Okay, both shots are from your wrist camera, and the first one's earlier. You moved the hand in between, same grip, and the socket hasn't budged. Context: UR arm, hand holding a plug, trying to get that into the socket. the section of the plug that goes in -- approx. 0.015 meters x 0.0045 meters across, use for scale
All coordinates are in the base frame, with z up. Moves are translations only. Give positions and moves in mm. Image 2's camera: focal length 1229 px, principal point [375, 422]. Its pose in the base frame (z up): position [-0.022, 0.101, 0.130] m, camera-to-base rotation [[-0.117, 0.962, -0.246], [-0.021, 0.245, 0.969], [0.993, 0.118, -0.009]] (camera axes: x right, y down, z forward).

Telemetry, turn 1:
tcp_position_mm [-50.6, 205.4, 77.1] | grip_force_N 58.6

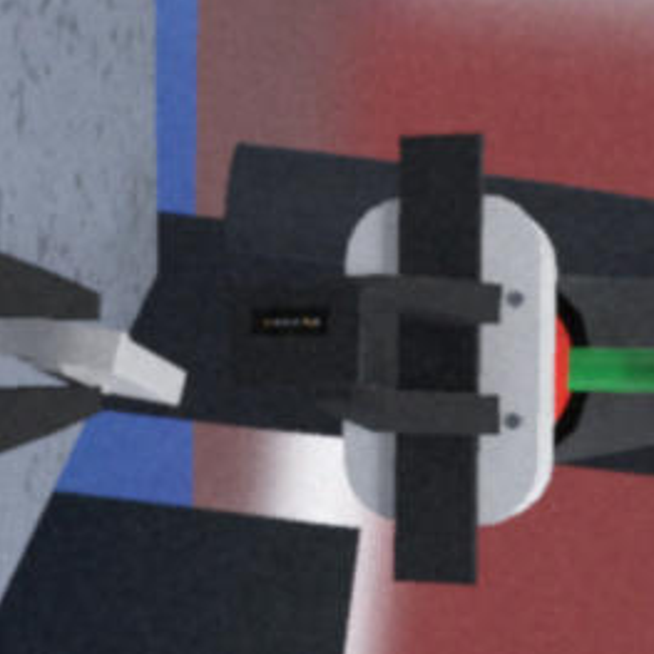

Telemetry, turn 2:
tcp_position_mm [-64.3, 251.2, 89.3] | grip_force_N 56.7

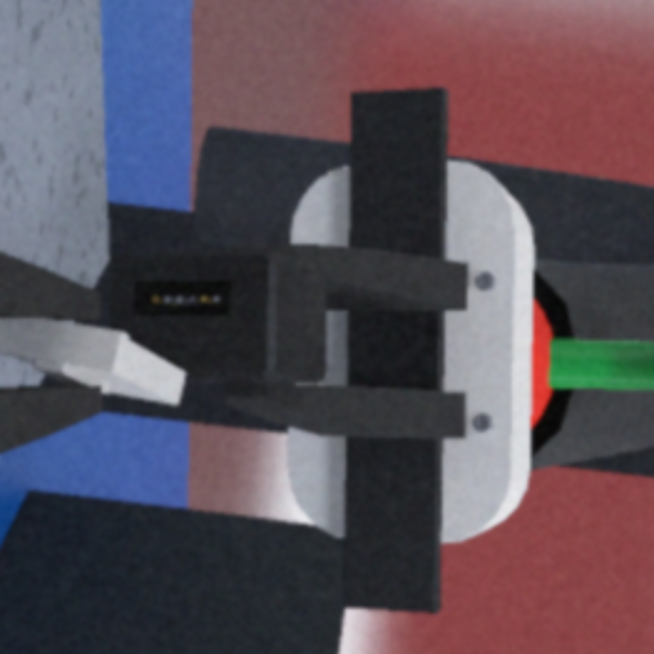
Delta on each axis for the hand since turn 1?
[-13.7, 45.8, 12.2]
